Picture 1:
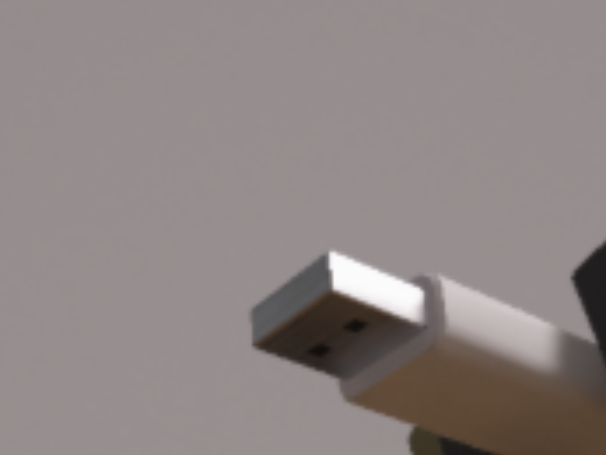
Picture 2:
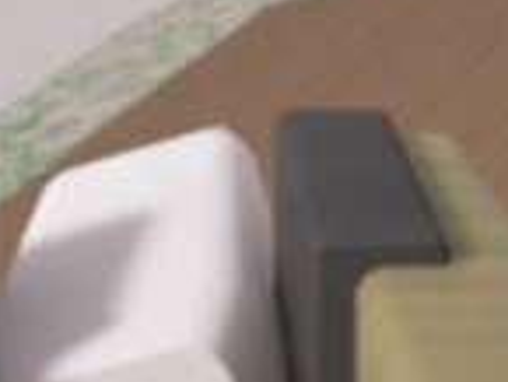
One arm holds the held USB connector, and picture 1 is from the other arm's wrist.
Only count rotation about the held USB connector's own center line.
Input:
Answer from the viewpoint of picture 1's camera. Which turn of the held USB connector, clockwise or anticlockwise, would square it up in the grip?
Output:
anticlockwise

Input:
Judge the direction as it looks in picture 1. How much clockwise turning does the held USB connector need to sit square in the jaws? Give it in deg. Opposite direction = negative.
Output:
-16

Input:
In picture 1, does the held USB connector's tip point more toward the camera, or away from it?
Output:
toward

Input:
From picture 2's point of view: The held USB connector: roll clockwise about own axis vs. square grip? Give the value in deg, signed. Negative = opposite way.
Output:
-16
